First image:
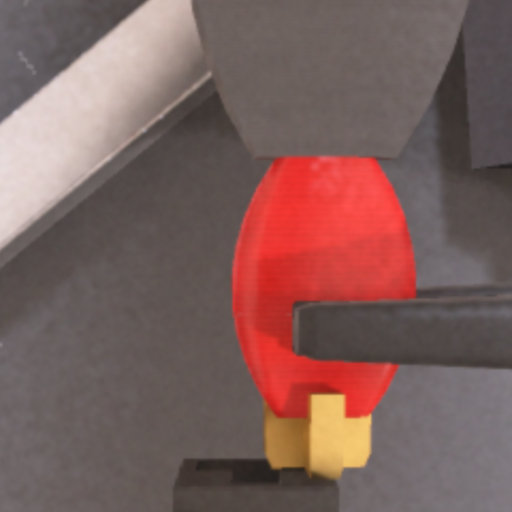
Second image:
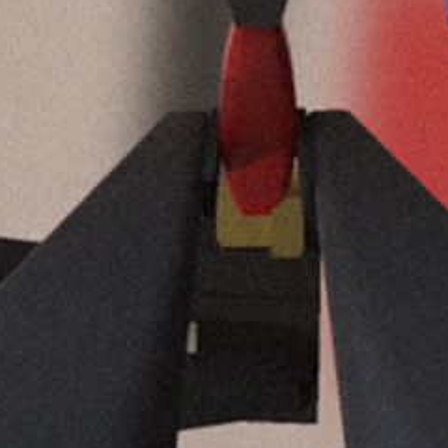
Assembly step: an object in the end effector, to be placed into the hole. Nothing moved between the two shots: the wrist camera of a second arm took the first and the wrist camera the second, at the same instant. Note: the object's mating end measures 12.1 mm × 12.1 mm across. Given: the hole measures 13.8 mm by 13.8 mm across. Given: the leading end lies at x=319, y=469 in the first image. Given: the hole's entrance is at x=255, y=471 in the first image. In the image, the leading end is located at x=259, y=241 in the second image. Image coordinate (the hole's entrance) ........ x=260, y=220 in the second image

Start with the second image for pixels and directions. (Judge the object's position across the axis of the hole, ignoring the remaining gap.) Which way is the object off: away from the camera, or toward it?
toward

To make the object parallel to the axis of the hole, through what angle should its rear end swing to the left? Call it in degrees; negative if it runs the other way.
0

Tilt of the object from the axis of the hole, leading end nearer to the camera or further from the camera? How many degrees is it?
0 degrees

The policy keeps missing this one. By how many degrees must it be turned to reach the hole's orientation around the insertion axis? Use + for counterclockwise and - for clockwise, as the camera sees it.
-4°

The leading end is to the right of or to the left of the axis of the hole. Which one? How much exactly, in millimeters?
left, 0.2 mm
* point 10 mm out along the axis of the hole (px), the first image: x=255, y=383
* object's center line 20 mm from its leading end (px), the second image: x=258, y=109
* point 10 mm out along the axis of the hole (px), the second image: x=260, y=158
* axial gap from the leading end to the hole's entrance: 0.1 mm
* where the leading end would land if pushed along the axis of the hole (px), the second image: x=259, y=242
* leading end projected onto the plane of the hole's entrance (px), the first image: x=319, y=471
